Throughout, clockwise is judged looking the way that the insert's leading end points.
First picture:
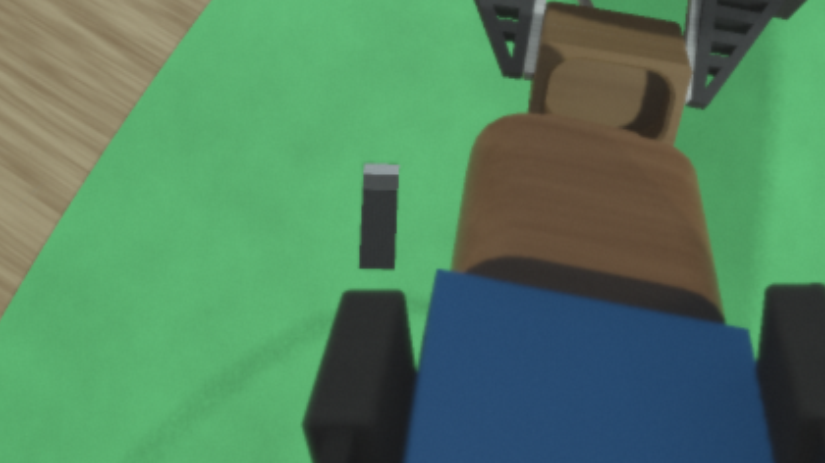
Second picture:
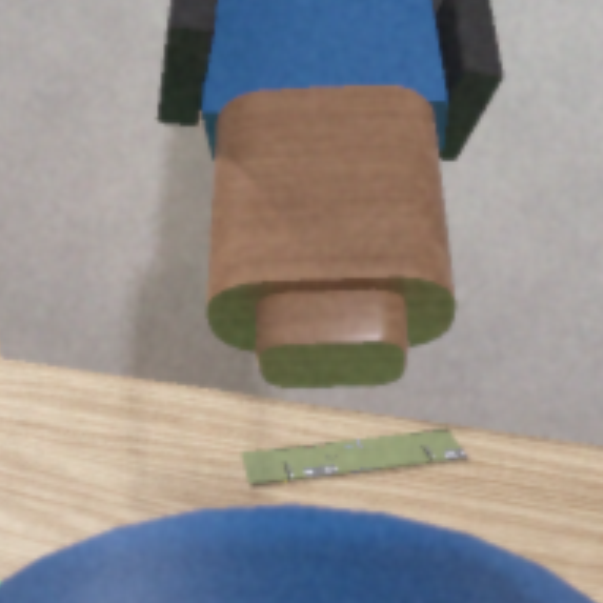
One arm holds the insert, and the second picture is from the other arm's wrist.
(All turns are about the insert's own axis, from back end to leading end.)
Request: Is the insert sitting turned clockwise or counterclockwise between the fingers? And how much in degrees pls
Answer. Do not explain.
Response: 15 degrees clockwise
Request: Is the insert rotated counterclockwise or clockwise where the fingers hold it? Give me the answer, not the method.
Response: Clockwise
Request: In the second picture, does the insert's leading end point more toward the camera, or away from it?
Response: Toward
